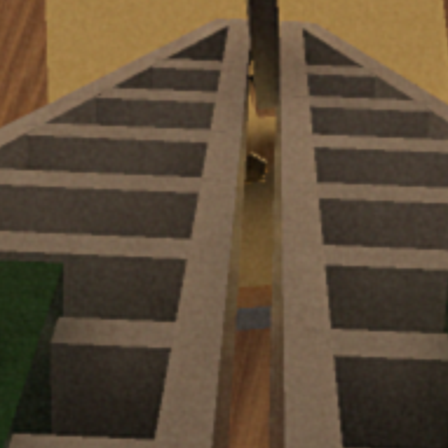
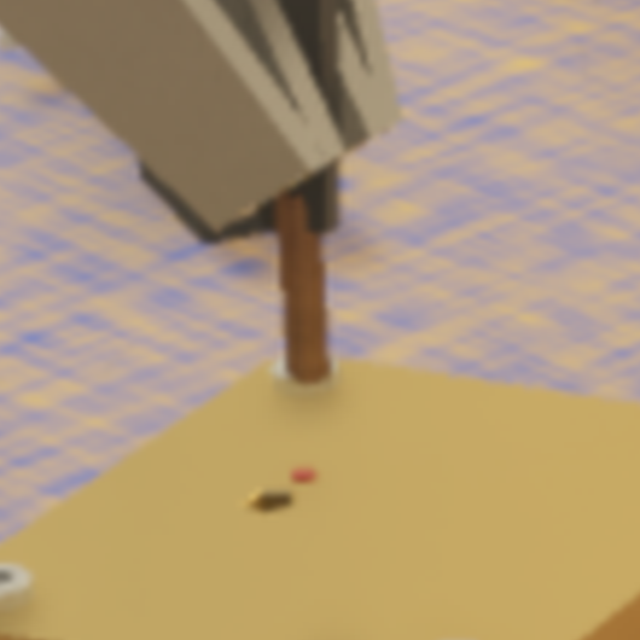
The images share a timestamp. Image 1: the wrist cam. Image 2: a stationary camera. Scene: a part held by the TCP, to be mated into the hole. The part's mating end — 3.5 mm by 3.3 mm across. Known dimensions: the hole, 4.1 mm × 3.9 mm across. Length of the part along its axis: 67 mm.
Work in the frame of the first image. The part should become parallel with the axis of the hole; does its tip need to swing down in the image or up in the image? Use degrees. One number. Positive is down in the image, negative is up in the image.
0
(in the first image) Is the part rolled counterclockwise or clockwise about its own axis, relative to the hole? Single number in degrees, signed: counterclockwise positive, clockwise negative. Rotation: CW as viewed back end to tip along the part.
2
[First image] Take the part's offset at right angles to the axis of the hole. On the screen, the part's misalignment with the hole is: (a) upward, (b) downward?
(a) upward
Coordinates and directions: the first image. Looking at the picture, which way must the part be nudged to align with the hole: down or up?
Down
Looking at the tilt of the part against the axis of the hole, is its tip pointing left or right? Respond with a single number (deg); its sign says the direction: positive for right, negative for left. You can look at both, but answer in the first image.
1
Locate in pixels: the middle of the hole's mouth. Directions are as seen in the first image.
[252, 168]
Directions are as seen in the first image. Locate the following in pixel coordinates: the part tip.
[265, 106]
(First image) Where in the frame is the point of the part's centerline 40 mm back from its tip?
[262, 22]
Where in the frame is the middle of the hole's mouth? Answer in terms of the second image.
[270, 501]
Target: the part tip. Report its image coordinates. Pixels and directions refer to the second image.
[310, 378]
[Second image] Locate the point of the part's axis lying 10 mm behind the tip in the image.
[302, 253]
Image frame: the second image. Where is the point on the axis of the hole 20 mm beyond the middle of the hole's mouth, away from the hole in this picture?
[251, 256]
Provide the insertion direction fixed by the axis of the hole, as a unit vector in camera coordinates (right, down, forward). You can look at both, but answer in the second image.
[0.05, 0.97, 0.25]
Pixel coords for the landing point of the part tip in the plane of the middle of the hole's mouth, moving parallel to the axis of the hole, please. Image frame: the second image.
[320, 522]
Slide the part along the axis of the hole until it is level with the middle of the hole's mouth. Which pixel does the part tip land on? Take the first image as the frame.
[264, 125]
